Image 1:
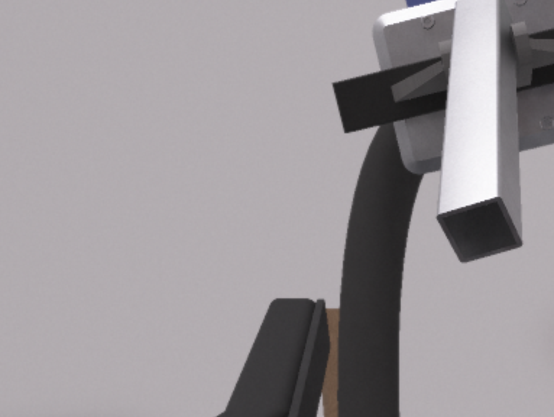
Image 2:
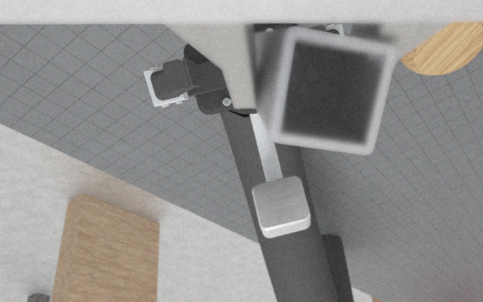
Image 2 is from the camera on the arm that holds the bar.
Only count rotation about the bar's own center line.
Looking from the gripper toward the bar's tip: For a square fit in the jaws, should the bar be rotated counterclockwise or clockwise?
Counterclockwise
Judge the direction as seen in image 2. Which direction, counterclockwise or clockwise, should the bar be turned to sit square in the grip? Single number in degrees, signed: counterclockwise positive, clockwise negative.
10
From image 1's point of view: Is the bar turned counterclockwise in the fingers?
Yes
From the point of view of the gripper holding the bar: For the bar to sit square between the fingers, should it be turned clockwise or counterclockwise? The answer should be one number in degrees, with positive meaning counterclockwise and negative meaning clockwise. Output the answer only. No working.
10
